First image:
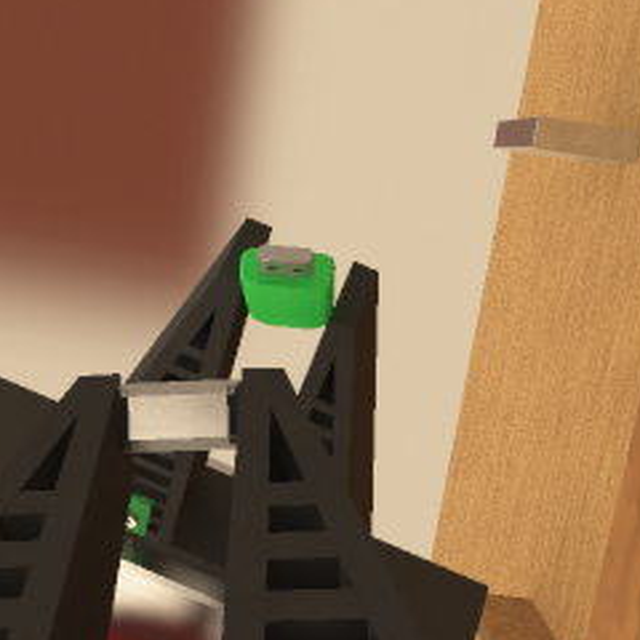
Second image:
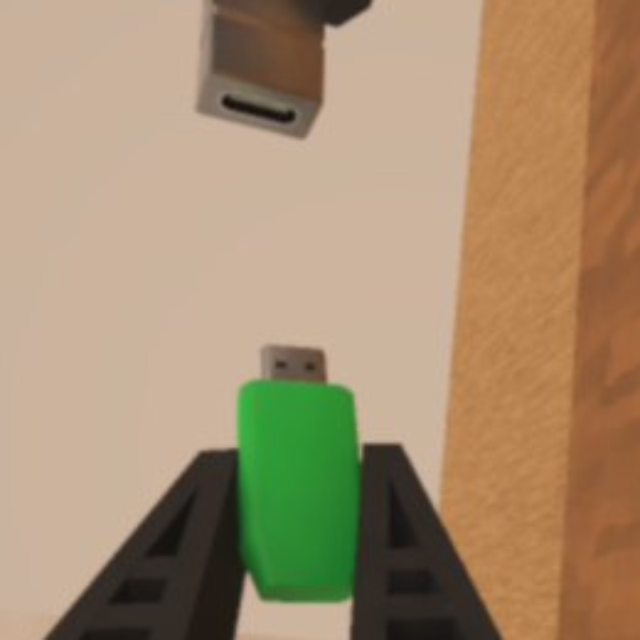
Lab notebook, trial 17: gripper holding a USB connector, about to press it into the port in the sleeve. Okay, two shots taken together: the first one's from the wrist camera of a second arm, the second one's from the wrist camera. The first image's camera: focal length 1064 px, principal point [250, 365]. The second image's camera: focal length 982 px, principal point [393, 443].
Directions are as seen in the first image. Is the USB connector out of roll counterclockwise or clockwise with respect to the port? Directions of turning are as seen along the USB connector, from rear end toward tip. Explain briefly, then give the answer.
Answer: Across its tip, its midline runs from [257, 251] to [314, 256]
Matched to the port, that would run from [256, 255] to [314, 252]
So it's rolled about 8° counterclockwise
Answer: Counterclockwise

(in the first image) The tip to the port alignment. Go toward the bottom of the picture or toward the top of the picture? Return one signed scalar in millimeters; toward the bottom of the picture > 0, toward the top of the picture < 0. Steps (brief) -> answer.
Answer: Tip at [285, 254], port at [202, 410]
Gap along the axis ≈ 17.8 mm
Pushed straight in, it lands at [281, 237]
Its miss has a component of 173.2 px toward the top of the picture
Scale that way ≈ 7.93 px/mm
Offset = 173.2 / 7.93 = 21.8 mm
Answer: 21.8

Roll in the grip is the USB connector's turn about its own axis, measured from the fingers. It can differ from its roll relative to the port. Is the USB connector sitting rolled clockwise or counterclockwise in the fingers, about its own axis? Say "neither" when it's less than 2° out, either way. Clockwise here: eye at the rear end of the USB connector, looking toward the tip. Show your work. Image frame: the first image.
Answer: Across its tip, its midline runs from [257, 251] to [314, 256]
Square in the fingers, that would run from [259, 243] to [312, 264]
So it's rolled about 17° clockwise
Answer: Clockwise

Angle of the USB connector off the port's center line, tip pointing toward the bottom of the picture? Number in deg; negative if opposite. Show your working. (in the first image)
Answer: Tip at [285, 254]
30 mm back along its center line: [291, 310]
If it were straight, that would be at [290, 275]
The difference has a component of 35.2 px toward the bottom of the picture
At about 5.86 px/mm, that's 35.2 / 5.86 = 6.0 mm
Its rear end leans asin(6.0 / 30) = 12° that way, so its tip points toward the top of the picture
Answer: -12
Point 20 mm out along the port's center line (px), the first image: [216, 406]
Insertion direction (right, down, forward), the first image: [-0.06, -0.02, -1.00]
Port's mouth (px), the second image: [259, 108]
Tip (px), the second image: [292, 351]
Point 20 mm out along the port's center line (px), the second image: [253, 261]
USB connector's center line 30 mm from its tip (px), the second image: [304, 563]
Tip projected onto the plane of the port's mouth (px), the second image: [294, 233]

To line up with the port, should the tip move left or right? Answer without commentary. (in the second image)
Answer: Left

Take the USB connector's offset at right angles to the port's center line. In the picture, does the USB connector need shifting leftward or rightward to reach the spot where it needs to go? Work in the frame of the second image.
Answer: It needs shifting leftward.
